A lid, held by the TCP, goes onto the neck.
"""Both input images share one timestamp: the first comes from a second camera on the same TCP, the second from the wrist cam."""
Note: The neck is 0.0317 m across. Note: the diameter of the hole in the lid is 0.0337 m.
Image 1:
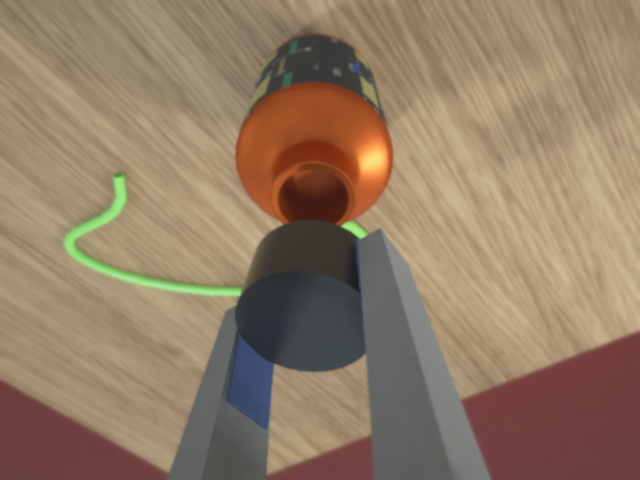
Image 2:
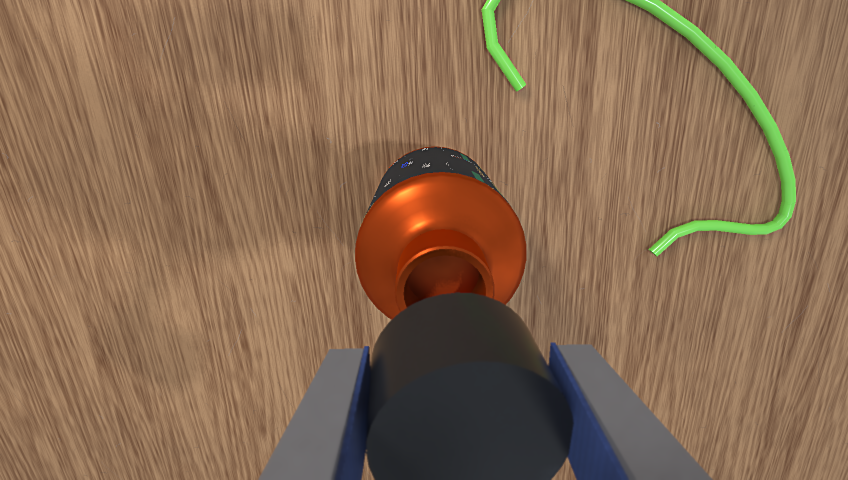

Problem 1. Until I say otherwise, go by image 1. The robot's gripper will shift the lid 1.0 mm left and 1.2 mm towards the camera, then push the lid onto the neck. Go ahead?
No. Swing the lid's back end 6 degrees right, pivoting on its leading end. Then make that move, and slide it straight on.
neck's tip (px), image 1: [313, 201]
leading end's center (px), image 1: [314, 271]
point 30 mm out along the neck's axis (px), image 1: [311, 251]
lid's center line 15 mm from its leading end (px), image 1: [308, 306]
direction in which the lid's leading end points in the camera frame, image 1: [0.10, -0.59, 0.80]
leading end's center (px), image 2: [453, 363]
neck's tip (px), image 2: [444, 293]
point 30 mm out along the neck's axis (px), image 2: [451, 349]
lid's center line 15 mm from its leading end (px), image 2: [464, 414]
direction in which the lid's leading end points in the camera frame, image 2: [-0.08, -0.38, 0.92]
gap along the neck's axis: 38.1 mm
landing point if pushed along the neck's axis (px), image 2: [444, 289]
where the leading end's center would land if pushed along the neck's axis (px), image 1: [315, 204]
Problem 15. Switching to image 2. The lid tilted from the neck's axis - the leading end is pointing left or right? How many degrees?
4 degrees left
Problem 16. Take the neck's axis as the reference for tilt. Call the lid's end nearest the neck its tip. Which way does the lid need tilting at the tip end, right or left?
Right
